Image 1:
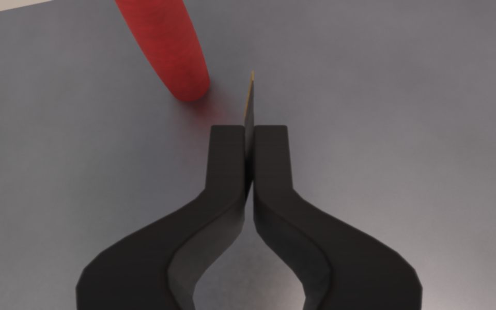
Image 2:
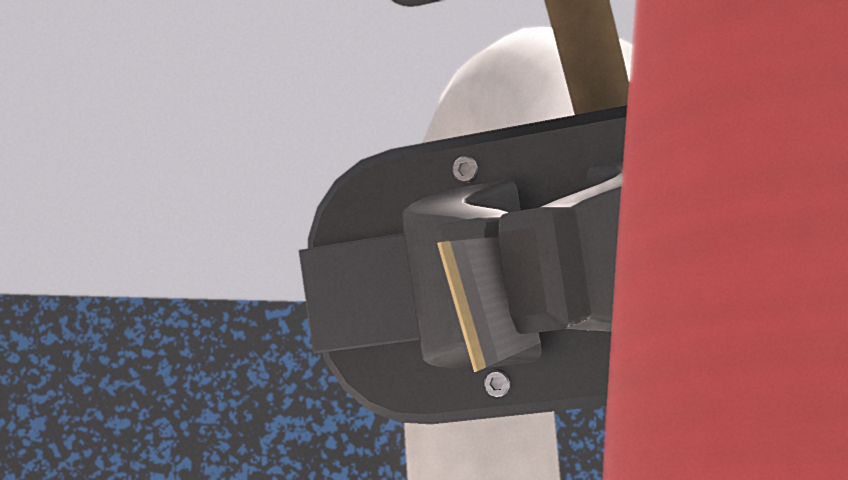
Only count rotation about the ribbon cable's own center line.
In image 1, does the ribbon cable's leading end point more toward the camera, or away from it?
away
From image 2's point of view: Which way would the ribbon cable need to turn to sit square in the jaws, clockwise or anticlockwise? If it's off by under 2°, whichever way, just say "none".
clockwise
